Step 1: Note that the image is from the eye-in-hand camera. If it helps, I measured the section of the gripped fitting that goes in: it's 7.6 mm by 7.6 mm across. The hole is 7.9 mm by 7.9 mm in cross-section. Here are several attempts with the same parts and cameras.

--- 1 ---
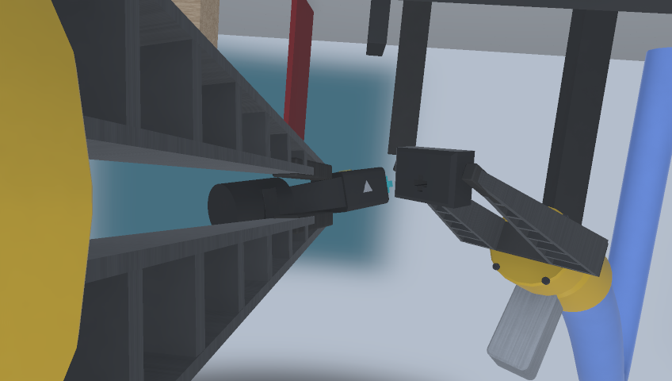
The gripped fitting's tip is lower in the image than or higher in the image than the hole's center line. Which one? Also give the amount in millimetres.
1 mm higher
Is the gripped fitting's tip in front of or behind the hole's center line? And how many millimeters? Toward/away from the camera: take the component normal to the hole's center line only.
3 mm behind
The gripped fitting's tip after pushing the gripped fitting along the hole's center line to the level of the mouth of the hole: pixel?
[415, 180]

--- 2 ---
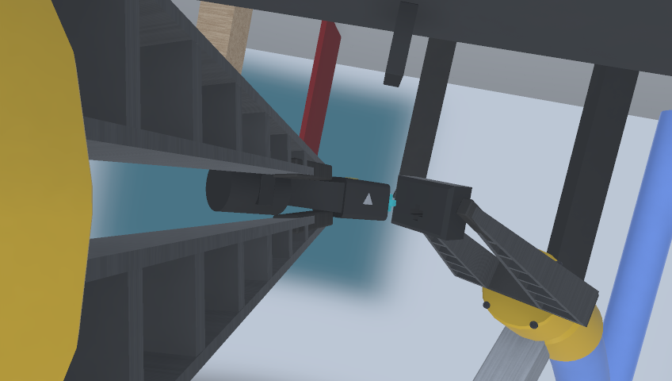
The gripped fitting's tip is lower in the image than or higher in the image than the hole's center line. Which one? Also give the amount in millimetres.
4 mm higher
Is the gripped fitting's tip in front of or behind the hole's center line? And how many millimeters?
5 mm in front
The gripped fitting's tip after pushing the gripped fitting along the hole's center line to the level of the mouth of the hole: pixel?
[424, 203]

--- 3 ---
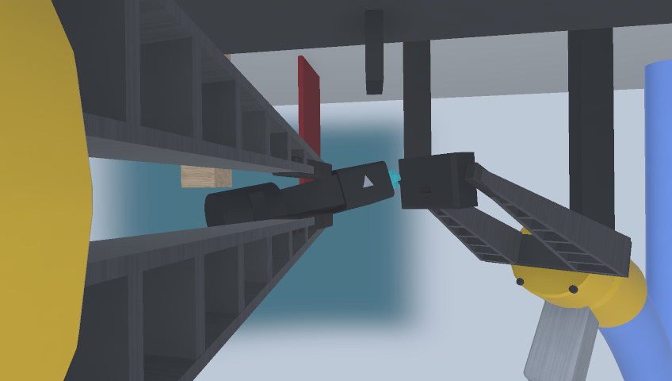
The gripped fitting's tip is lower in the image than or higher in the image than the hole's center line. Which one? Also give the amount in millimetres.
6 mm higher
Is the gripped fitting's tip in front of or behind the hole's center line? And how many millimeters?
4 mm in front
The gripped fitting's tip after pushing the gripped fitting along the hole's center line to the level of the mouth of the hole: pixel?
[429, 176]

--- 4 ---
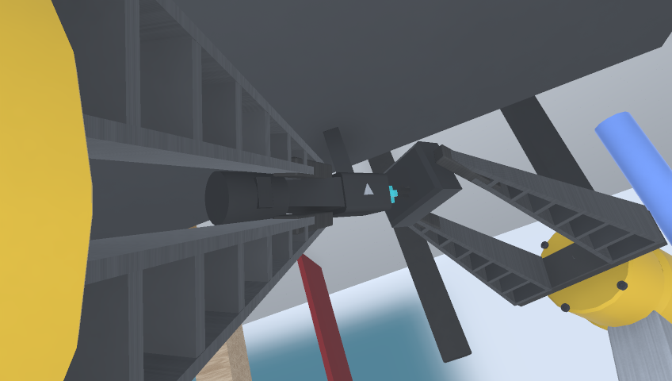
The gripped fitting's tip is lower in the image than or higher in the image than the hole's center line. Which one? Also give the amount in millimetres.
1 mm lower
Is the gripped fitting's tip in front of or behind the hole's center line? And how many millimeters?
1 mm in front
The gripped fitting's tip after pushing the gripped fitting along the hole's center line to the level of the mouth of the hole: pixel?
[406, 194]

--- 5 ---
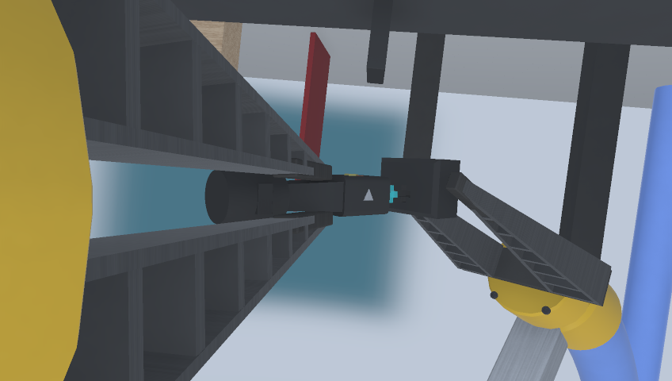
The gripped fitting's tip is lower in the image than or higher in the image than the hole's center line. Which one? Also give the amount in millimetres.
0 mm
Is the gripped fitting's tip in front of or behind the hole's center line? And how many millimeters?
0 mm
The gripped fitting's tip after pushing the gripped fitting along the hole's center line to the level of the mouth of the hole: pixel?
[403, 193]

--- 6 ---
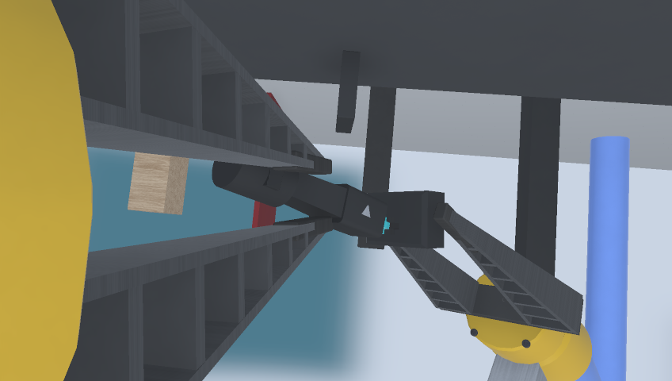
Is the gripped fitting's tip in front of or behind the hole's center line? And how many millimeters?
2 mm in front
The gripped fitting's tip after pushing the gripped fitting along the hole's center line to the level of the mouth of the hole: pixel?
[396, 226]

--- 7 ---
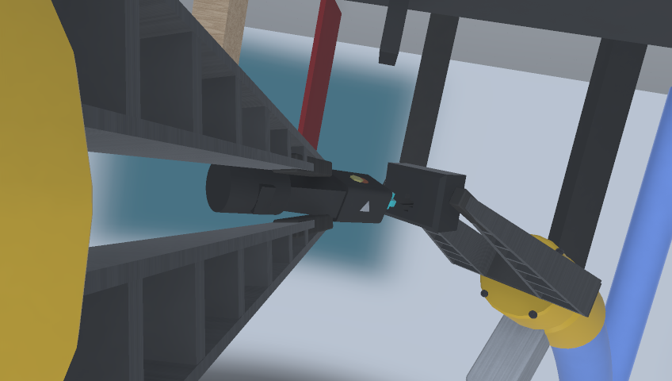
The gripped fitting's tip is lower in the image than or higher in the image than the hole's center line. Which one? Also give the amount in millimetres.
1 mm higher
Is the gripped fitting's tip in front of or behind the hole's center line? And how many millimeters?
1 mm behind
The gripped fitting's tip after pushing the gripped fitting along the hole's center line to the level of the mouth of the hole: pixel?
[405, 199]

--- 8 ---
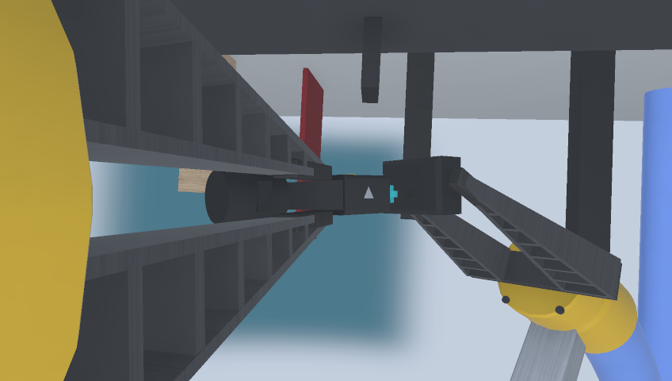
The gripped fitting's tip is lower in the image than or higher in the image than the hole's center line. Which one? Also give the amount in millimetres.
0 mm
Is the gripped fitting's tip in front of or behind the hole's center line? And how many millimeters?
0 mm
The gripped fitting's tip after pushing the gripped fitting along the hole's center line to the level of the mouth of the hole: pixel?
[407, 193]
